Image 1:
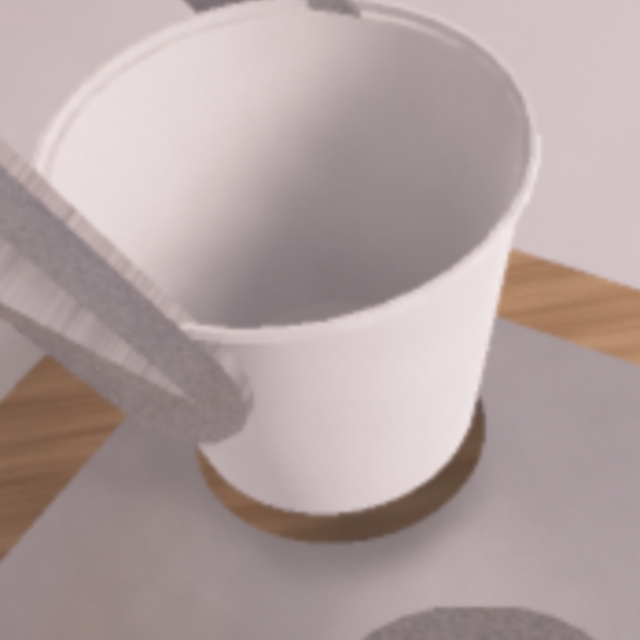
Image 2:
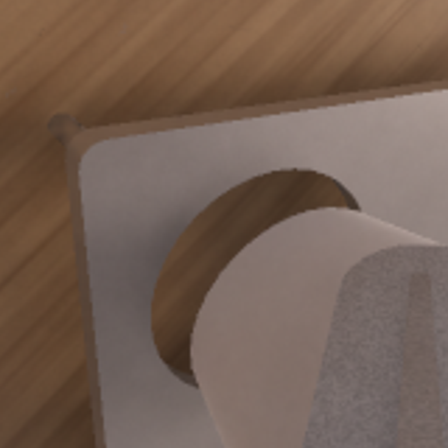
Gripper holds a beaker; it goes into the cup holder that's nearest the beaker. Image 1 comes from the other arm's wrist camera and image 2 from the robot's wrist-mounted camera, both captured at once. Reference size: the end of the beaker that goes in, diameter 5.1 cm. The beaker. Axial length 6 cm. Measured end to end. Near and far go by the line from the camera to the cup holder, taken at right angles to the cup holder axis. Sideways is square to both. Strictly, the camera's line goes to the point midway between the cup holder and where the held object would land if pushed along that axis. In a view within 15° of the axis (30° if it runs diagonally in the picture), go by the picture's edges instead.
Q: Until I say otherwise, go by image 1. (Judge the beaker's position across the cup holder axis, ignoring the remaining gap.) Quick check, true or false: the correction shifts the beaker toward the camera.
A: False

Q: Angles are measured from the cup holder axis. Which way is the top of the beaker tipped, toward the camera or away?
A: toward

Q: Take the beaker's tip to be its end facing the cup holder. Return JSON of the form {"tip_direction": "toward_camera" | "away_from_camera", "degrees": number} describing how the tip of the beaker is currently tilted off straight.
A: {"tip_direction": "away_from_camera", "degrees": 2}

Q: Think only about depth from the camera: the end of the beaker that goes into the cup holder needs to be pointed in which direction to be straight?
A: Toward the camera

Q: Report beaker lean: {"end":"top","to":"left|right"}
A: {"end":"top","to":"left"}

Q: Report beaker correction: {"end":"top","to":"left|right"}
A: {"end":"top","to":"right"}
